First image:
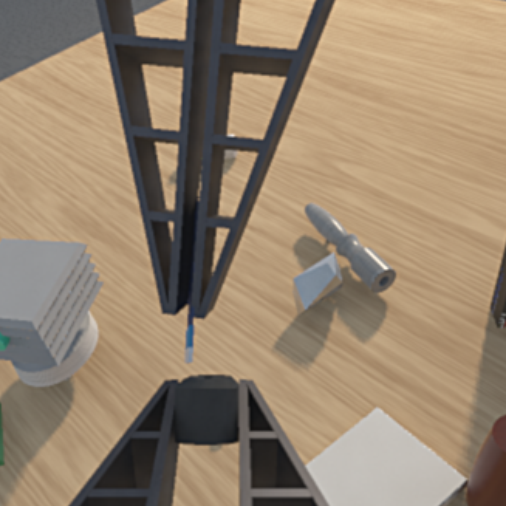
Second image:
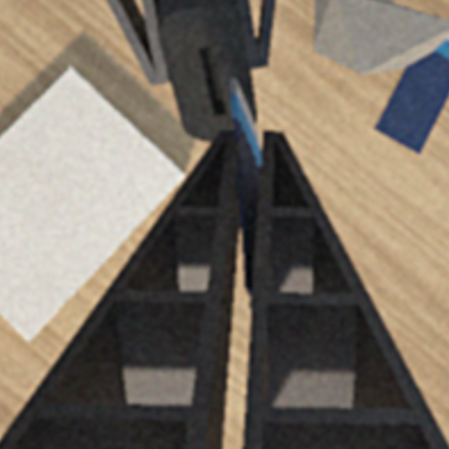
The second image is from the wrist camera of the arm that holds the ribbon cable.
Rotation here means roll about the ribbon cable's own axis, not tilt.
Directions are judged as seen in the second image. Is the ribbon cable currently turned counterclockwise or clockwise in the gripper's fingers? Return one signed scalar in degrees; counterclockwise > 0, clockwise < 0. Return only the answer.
13
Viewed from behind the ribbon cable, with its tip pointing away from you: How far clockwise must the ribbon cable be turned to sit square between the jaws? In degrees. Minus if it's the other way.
13
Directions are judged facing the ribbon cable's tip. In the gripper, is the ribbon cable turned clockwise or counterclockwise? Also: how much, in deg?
clockwise, 13°
